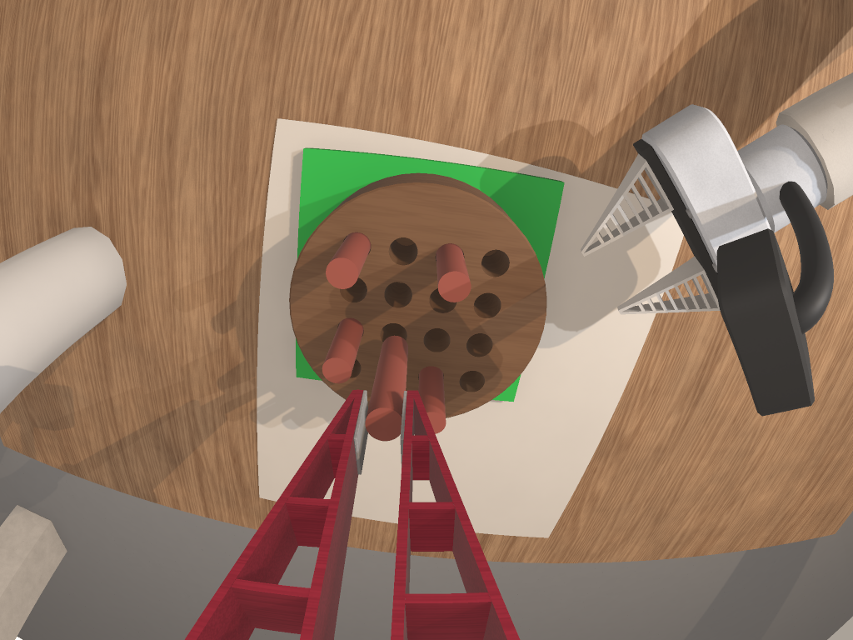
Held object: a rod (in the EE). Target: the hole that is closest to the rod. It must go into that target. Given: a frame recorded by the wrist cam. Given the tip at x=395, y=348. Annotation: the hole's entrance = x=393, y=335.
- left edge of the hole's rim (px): x=380, y=333
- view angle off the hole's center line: 26.6°
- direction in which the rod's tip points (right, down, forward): [-0.02, -0.28, 0.96]
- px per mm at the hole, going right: 1.8
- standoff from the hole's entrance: 11.8 mm
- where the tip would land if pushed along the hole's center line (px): x=396, y=338

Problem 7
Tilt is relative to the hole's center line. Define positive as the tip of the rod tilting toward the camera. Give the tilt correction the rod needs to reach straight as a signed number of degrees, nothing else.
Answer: 8.2

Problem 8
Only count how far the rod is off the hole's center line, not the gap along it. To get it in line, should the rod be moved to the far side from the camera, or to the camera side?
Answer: To the camera side, 1.6 mm.
